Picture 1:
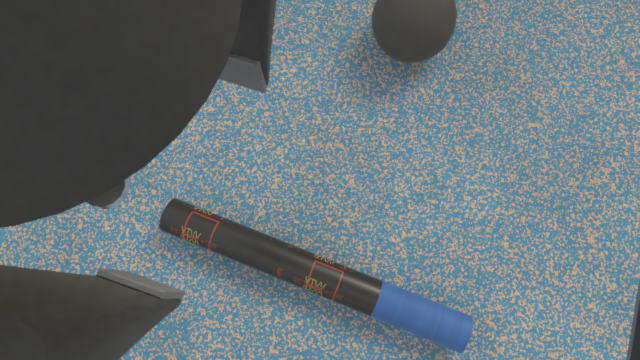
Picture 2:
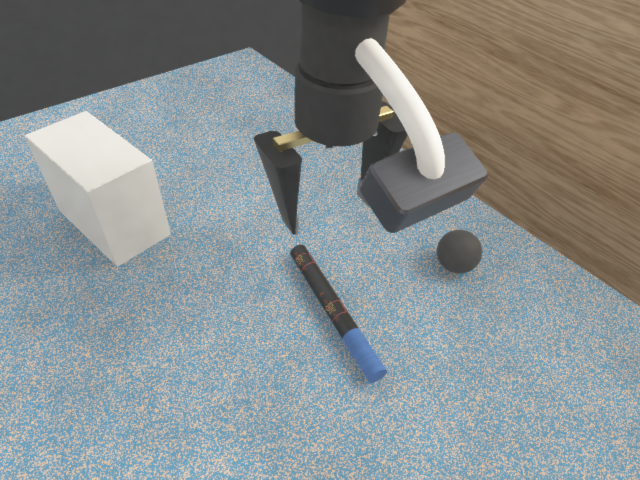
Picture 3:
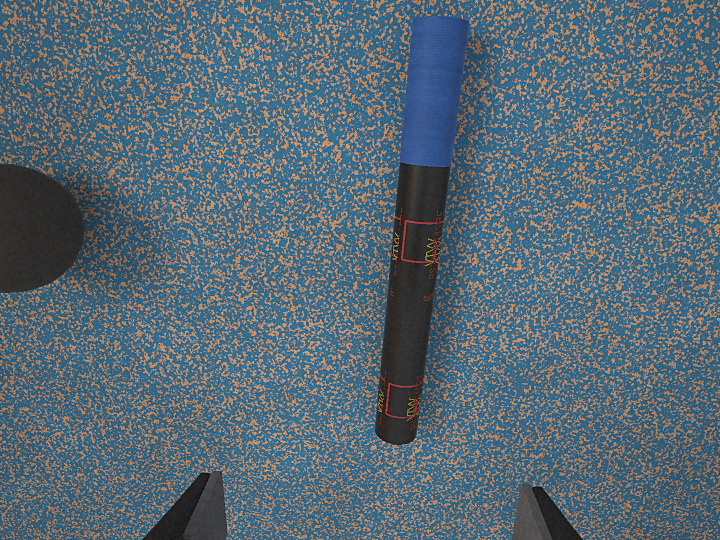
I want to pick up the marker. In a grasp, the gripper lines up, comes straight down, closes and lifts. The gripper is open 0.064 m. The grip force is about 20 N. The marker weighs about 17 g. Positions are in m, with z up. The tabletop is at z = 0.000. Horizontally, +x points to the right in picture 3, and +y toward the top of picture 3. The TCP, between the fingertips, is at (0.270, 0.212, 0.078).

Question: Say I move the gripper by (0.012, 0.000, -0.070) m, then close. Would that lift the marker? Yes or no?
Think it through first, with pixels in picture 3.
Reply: Open fingertips: (317, 351) and (495, 357)
Their height above the table: 0.008 m
Way in: clear.
The fingers overlap it by 0.008 m from their tips.
Width at the pads: 0.016 m
Once gripped, the pads press on it about 5° from head-on.
Weight: about 17 g
Center of mass: (415, 253), 0.038 m horizontally from the middle of where it's gripped
The pads can hold that.
Answer: Yes
